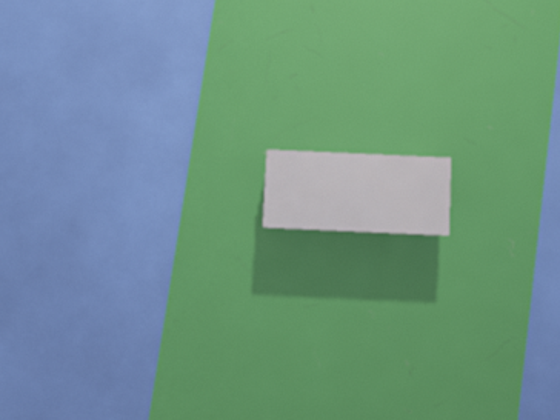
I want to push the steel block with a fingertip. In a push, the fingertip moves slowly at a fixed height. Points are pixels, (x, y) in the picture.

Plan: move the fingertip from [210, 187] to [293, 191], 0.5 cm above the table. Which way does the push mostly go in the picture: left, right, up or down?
right

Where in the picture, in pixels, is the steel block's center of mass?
[355, 193]

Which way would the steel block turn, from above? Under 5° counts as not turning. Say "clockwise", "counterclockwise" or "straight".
straight
